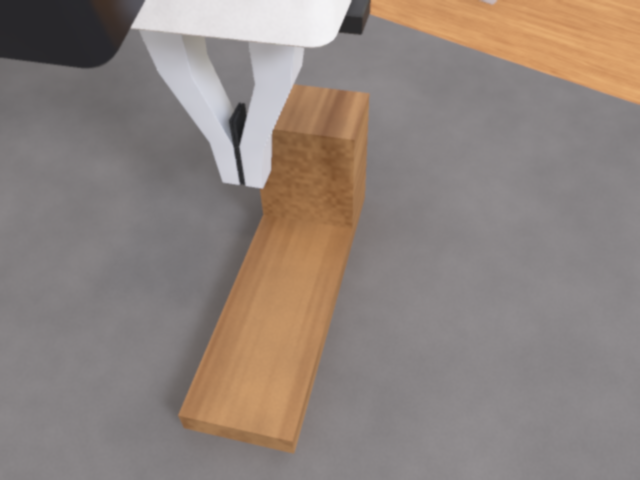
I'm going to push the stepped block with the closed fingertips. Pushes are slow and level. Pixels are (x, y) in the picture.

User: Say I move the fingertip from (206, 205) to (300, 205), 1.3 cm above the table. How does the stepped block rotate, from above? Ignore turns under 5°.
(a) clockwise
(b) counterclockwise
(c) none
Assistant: a
